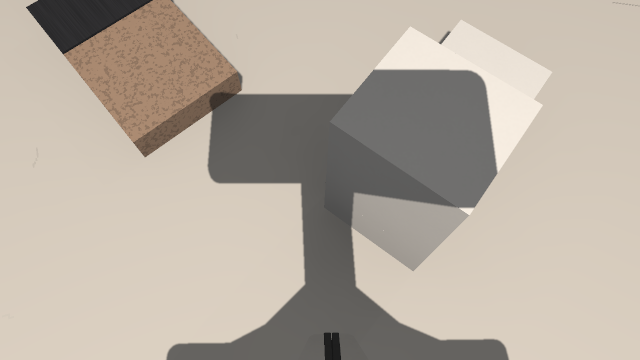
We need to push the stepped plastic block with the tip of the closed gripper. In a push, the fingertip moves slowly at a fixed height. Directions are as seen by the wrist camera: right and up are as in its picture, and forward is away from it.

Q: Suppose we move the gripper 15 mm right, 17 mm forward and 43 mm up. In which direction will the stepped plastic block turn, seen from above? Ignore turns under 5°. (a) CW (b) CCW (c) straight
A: a

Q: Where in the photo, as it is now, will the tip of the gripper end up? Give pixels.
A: (388, 147)

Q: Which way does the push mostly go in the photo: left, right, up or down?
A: up
